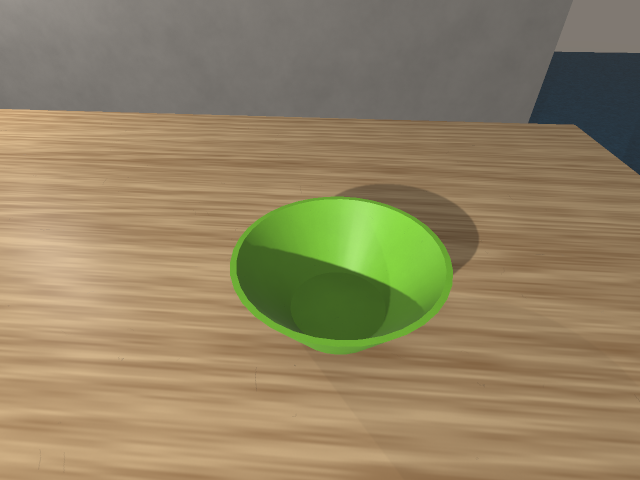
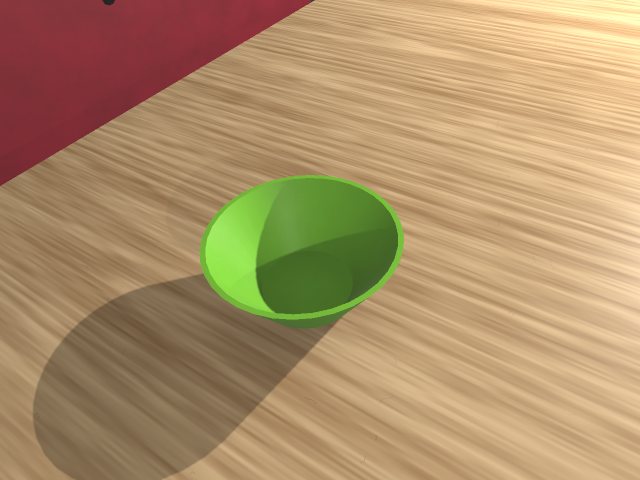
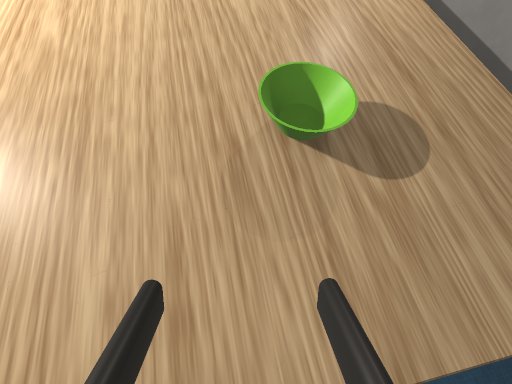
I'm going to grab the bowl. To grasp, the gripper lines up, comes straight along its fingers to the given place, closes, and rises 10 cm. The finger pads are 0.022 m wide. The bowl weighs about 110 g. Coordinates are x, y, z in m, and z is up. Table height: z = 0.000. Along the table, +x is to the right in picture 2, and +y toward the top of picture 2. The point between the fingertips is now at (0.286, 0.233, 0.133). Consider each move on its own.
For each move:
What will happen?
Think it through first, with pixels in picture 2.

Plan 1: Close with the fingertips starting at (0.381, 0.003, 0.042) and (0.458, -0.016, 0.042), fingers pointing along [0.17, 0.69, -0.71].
Open fingertips: (262, 243) and (385, 259)
Their height above the table: 0.042 m
Way in: a finger hits the bowl at (389, 277).
Answer: A finger hits the bowl on the way in.

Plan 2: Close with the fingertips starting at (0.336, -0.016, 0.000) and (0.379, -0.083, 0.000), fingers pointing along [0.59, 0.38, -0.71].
Open fingertips: (202, 310) and (255, 400)
Their height above the table: 0.000 m
Way in: a finger hits the table at (179, 316).
Answer: A finger hits the table on the way in.
